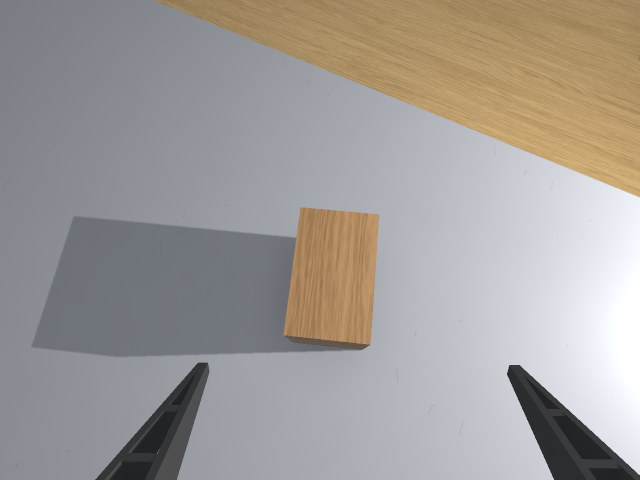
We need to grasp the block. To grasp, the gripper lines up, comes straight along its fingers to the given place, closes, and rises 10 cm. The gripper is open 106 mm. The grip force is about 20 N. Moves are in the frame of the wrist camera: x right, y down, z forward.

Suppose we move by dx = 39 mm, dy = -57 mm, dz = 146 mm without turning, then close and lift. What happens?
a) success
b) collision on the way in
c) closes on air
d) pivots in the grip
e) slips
b

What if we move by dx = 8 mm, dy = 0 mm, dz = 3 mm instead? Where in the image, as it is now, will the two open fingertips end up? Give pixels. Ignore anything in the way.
(234, 364) and (527, 366)

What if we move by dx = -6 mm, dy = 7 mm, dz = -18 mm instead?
(173, 407) and (515, 411)
